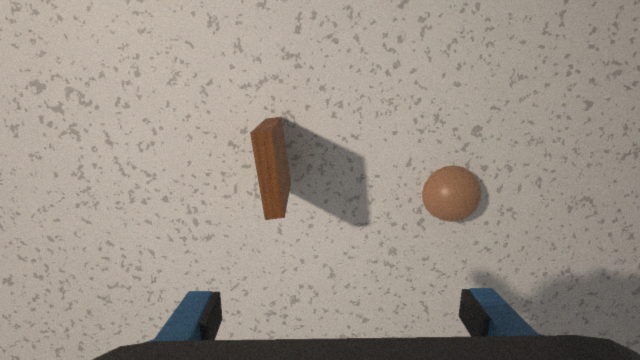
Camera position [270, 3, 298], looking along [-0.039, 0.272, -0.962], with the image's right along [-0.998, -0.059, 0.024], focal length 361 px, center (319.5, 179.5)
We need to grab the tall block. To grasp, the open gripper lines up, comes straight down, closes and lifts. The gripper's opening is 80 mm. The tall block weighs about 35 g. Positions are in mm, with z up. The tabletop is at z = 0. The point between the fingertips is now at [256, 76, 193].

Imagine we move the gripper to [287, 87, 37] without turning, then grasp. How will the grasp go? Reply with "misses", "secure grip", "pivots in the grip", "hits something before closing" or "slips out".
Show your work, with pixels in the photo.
Open fingertips: [230, 190] and [336, 190]
Their height above the table: 37 mm
Way in: clear.
The fingers overlap it by 42 mm from their tips.
Width at the pads: 14 mm
Once gripped, the pads press on it head-on.
Weight: about 35 g
Center of mass: [274, 162], 23 mm horizontally from the middle of where it's gripped
The pads can hold that.
Answer: secure grip

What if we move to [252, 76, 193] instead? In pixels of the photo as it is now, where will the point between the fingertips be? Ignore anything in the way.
[355, 304]

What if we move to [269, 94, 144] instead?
[304, 275]

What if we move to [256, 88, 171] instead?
[336, 297]

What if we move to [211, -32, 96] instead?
[429, 12]

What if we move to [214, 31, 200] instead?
[500, 189]

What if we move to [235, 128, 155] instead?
[371, 352]

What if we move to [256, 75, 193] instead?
[341, 302]
